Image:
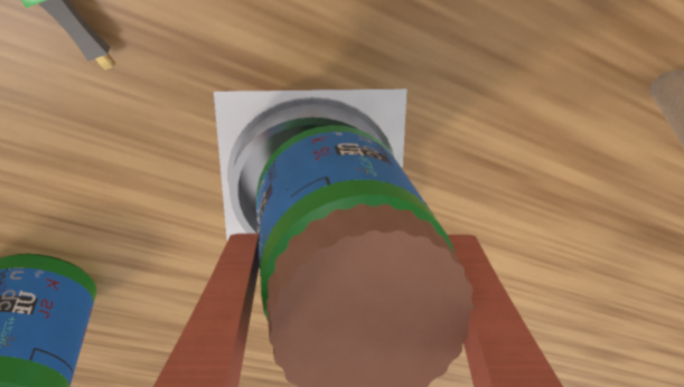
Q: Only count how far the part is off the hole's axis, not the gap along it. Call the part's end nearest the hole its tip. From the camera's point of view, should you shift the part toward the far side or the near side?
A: The far side
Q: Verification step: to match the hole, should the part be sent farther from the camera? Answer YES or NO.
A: YES
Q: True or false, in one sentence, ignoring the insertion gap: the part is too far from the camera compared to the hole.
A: False, it is not too far from the camera.
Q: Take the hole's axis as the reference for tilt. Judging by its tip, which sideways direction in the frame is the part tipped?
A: Left
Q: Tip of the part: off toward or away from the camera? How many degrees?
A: Away, 6°
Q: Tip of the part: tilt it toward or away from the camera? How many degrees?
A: Toward, 6°
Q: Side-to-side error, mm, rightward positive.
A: 5 mm
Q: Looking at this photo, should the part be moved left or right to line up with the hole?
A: It should be moved left.
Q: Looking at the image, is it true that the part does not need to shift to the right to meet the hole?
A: Yes
